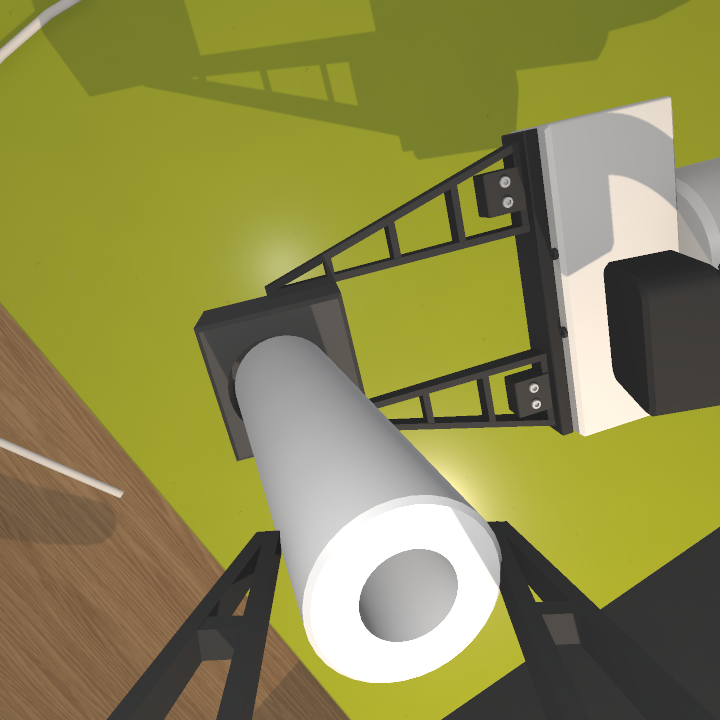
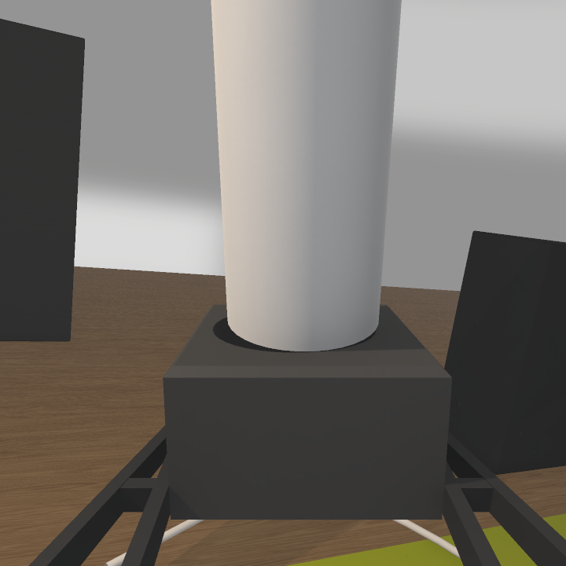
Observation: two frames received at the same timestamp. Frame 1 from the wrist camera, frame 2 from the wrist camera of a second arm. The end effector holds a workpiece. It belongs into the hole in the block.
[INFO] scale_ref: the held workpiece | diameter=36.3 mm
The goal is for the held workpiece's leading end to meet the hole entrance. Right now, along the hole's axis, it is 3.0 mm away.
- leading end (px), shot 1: [285, 384]
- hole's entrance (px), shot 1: [282, 387]
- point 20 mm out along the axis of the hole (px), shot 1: [282, 406]
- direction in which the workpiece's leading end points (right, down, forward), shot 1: [-0.29, -0.25, 0.92]
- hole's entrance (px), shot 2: [294, 326]
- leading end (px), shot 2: [302, 315]
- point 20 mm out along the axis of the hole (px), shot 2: [294, 245]
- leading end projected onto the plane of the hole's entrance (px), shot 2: [302, 328]
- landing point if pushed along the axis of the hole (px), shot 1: [285, 381]
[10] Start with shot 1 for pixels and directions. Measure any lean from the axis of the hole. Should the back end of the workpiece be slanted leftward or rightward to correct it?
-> It should be slanted leftward.
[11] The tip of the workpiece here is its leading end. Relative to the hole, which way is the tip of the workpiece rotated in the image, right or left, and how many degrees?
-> Left, 9 degrees
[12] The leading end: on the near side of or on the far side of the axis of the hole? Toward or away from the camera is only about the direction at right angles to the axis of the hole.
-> near side
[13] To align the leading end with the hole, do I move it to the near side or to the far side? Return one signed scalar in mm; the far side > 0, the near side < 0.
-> 2
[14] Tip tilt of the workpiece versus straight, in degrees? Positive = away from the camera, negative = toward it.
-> +2°
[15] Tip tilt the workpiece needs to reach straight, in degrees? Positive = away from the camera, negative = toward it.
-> -2°
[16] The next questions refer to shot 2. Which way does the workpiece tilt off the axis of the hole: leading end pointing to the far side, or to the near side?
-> far side
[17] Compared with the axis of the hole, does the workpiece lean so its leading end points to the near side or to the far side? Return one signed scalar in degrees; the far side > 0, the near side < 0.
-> 9
